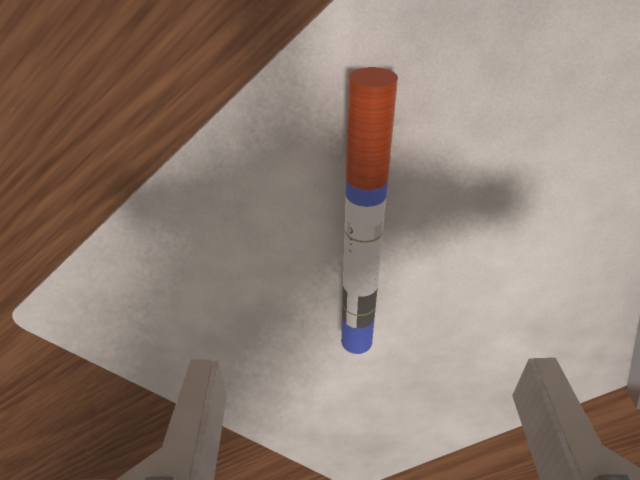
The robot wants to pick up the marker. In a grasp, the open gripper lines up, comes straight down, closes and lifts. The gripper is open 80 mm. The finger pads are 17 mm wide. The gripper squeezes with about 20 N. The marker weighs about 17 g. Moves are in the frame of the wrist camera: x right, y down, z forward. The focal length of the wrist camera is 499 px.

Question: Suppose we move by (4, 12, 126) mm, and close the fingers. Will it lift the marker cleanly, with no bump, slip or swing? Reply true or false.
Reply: true

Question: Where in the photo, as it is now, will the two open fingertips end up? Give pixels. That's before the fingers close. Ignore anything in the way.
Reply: (276, 335) and (429, 334)

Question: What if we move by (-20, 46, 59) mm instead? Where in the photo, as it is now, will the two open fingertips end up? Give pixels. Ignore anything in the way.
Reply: (200, 455) and (407, 454)

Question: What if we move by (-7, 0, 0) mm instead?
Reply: (195, 378) and (492, 377)
